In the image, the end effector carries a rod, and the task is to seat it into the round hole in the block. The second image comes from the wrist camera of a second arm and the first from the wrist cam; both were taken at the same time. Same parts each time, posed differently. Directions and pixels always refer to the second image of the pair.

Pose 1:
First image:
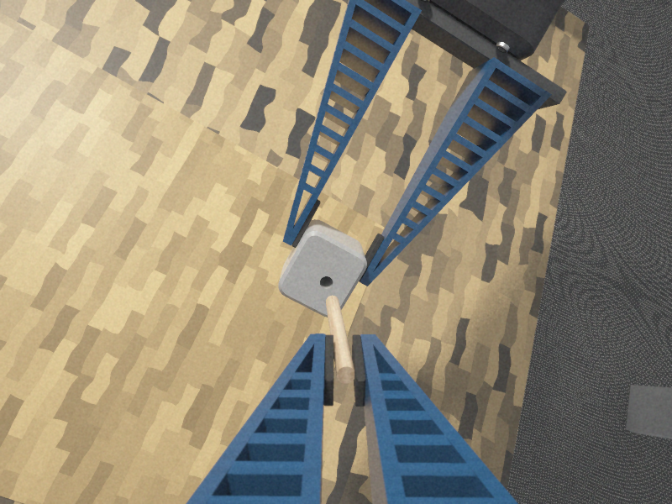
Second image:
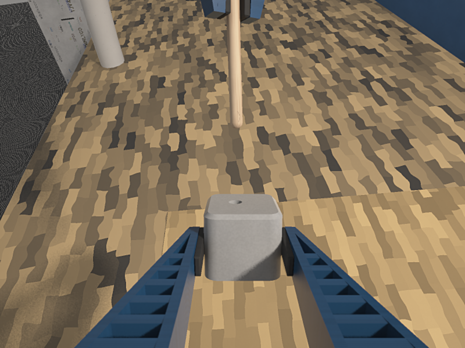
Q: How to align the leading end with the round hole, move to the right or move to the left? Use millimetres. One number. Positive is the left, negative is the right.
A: 0.4

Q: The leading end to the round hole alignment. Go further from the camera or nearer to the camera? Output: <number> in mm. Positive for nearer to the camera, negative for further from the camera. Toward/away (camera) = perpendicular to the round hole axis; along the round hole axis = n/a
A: -3.8

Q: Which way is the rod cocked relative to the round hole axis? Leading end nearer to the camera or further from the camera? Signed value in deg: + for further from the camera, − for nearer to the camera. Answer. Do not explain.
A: 2

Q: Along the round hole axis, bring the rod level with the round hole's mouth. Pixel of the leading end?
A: [236, 204]

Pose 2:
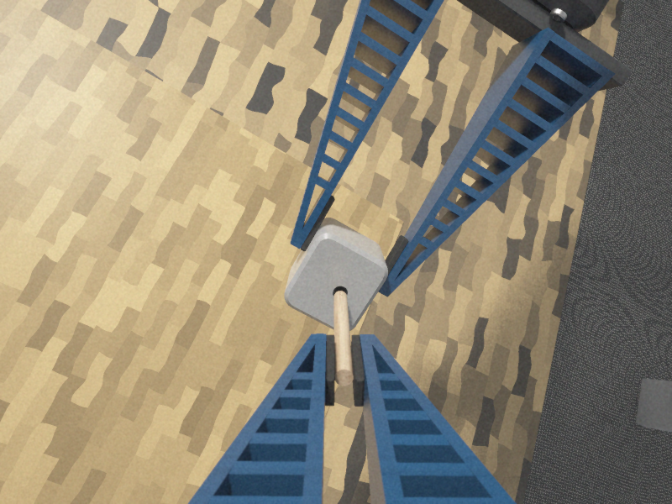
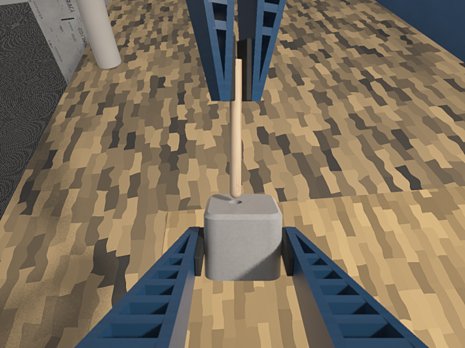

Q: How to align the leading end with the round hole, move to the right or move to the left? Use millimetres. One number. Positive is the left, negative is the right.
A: 0.0

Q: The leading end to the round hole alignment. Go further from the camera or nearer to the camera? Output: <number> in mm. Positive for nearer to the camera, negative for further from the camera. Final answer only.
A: 0.0

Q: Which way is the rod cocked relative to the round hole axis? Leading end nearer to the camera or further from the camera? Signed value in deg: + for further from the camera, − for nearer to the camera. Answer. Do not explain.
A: 0

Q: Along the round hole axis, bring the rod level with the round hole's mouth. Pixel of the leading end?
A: [235, 202]

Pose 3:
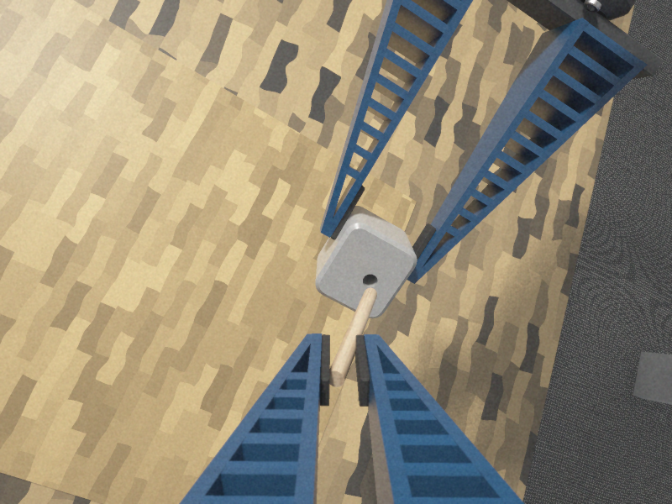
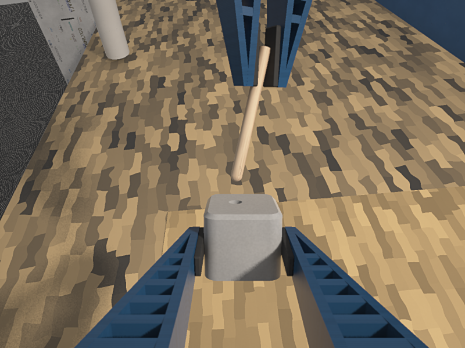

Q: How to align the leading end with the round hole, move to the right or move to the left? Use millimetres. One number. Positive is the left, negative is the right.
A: -0.1

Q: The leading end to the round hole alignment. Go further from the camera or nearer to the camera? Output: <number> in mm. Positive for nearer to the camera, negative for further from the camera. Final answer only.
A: 0.3

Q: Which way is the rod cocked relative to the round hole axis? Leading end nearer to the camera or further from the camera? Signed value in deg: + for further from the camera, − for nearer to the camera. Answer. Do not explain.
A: -7

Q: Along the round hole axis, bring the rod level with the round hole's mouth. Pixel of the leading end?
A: [235, 201]

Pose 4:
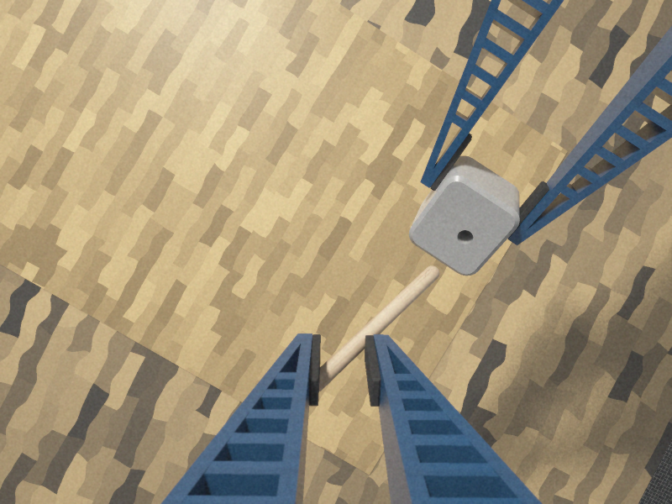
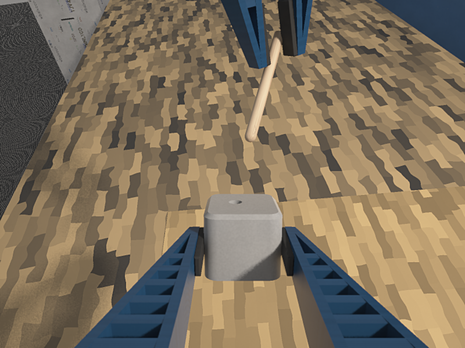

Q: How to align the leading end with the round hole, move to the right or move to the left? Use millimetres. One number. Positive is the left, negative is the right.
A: 4.9

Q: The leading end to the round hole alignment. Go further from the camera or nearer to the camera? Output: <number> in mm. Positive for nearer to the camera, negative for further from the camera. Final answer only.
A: 3.7

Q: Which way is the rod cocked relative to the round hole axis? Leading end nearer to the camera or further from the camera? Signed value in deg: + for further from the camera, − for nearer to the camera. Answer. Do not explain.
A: -28

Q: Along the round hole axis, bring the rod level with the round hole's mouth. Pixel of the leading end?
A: [248, 199]

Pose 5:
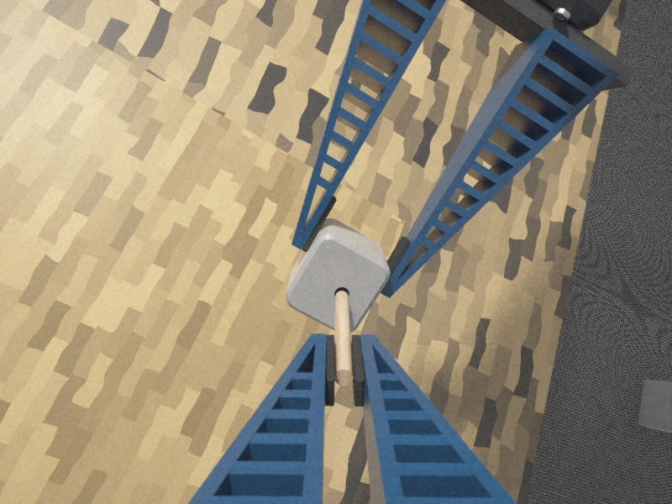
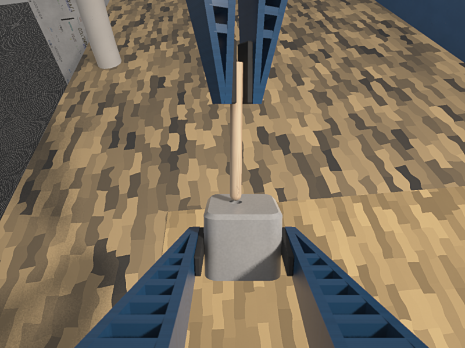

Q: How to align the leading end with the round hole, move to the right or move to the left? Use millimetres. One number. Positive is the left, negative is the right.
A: 0.1

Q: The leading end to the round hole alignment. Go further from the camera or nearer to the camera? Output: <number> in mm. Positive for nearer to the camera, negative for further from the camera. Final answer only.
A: 0.0

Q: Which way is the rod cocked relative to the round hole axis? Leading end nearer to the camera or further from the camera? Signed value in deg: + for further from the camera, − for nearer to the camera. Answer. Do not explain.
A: 0

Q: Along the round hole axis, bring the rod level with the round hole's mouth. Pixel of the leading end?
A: [235, 201]
